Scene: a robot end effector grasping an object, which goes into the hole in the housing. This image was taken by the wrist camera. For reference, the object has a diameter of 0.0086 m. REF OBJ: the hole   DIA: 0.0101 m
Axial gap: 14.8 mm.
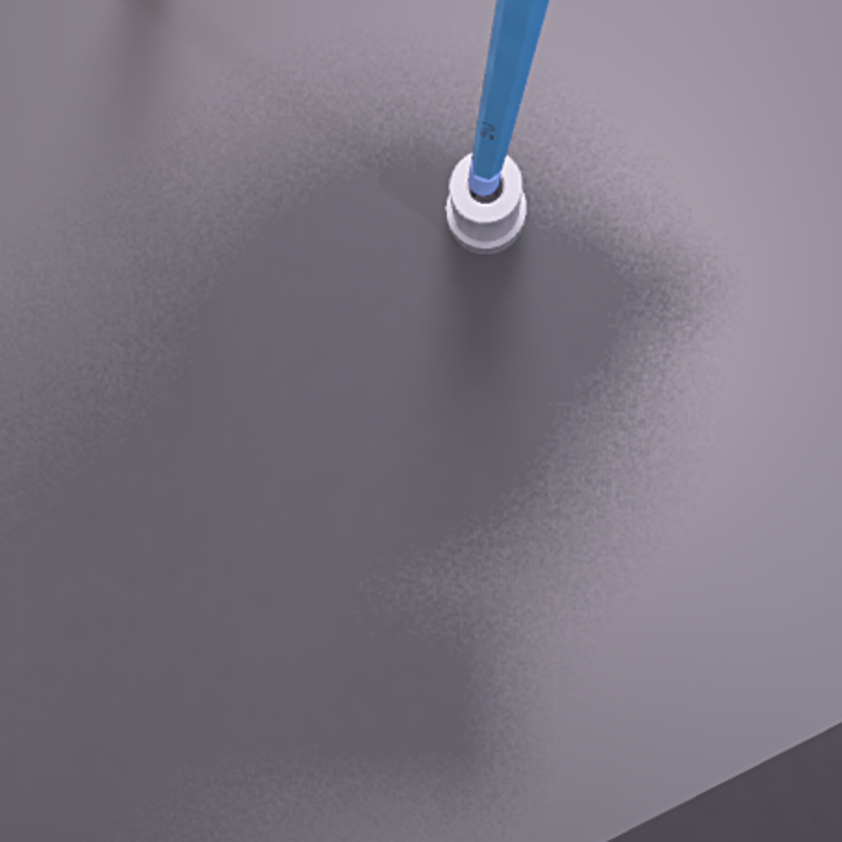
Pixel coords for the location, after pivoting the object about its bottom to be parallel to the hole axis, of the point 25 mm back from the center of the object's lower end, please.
[482, 150]
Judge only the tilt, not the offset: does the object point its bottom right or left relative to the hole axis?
left
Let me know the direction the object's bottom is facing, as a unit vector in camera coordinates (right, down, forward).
[0.02, -0.01, 1.00]
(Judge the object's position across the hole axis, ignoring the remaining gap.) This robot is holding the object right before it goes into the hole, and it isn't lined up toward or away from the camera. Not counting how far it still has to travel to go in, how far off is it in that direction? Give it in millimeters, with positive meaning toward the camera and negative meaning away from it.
+2.7 mm
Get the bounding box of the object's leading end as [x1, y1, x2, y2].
[471, 168, 495, 192]
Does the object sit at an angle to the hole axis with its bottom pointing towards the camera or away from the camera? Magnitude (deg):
1° towards
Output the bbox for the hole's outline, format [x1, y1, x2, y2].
[468, 168, 503, 203]
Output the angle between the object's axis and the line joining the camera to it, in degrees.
18
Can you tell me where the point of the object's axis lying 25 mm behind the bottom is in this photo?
[490, 148]
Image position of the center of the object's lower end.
[483, 180]
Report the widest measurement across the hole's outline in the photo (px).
35
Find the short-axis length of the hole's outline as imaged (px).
34
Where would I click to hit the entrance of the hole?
[485, 186]
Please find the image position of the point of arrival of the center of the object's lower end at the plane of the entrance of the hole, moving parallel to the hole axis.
[483, 195]
